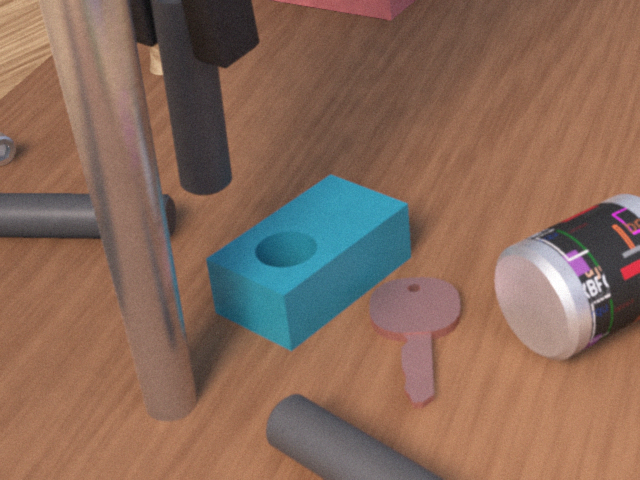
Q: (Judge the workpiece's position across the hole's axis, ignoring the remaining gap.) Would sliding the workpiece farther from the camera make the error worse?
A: Yes
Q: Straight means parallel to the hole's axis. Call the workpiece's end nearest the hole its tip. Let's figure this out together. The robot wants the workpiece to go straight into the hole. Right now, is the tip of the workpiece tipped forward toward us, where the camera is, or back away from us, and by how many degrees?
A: Back away from us, 2 degrees.
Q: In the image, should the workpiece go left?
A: No
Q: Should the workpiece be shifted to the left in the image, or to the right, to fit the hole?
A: It should be shifted to the right.
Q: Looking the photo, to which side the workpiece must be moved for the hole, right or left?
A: Right
